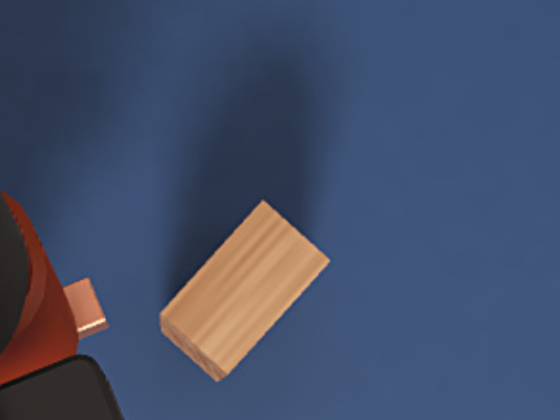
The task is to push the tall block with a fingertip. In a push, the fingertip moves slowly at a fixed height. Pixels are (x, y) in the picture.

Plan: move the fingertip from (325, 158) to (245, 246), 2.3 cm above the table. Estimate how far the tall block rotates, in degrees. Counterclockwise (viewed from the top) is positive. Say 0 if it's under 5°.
11
